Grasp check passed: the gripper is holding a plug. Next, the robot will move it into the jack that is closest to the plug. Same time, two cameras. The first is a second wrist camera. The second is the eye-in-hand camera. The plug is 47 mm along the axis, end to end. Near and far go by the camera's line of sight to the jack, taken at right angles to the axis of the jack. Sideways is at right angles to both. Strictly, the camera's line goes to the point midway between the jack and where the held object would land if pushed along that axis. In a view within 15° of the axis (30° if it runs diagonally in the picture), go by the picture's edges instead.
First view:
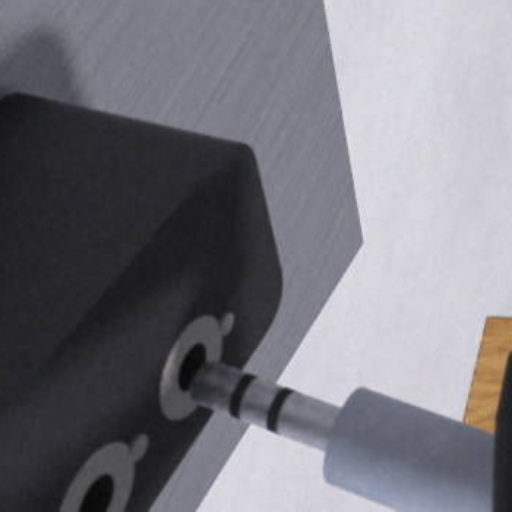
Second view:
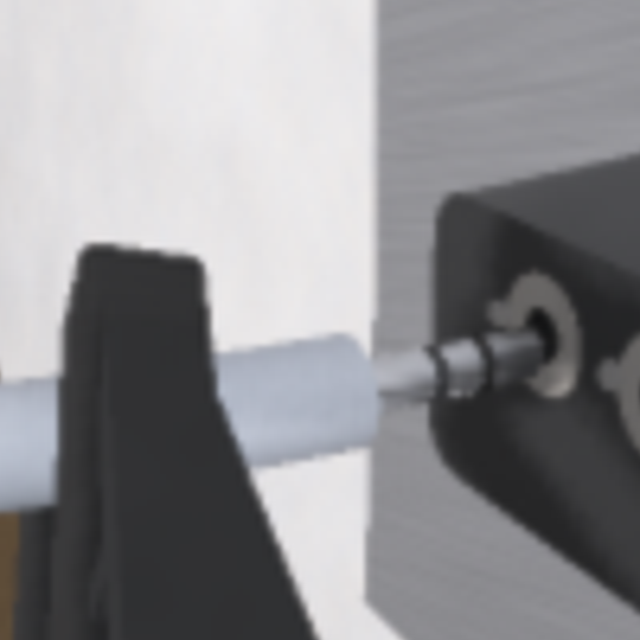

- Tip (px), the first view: (198, 379)
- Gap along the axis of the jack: 1.5 mm
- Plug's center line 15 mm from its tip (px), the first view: (357, 438)
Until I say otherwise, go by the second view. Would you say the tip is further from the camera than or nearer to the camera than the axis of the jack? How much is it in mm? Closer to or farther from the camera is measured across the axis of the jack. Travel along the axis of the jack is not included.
0.8 mm nearer
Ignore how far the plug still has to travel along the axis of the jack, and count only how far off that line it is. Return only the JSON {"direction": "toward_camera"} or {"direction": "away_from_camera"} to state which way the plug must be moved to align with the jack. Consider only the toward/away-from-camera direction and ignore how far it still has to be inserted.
{"direction": "away_from_camera"}
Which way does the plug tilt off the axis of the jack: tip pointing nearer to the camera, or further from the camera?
Further
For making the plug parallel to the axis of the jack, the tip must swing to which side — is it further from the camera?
No
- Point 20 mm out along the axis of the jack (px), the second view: (270, 401)
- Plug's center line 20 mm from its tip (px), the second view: (260, 407)
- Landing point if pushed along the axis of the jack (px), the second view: (551, 346)
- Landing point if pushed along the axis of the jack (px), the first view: (183, 374)
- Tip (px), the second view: (533, 351)
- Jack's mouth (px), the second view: (542, 335)
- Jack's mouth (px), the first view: (192, 367)
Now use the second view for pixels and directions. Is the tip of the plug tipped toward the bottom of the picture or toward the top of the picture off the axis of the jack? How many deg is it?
2 degrees down
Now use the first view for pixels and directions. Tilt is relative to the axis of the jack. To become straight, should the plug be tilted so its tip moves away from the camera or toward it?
It should be tilted so its tip moves away from the camera.
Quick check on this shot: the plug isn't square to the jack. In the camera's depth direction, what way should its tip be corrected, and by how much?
Away from the camera, 2°
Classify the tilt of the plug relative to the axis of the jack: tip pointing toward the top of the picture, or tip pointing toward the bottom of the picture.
Up
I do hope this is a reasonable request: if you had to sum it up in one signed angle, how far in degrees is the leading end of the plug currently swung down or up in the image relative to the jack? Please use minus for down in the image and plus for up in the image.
+3°
